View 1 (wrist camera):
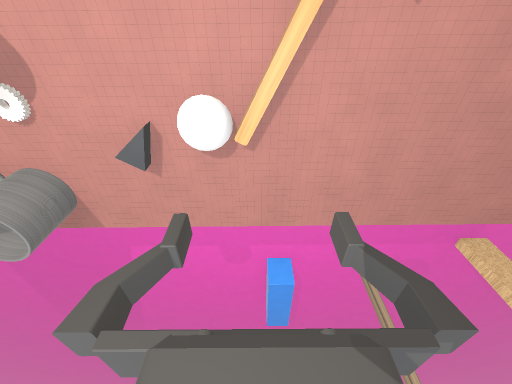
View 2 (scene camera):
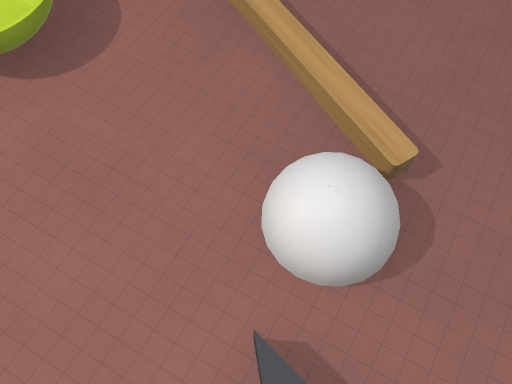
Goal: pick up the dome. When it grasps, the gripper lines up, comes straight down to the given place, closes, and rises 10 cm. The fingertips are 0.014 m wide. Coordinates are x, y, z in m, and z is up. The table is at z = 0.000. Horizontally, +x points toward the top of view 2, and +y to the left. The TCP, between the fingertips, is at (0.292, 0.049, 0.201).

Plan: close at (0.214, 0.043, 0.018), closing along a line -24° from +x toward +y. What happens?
It slips out as the fingers close.
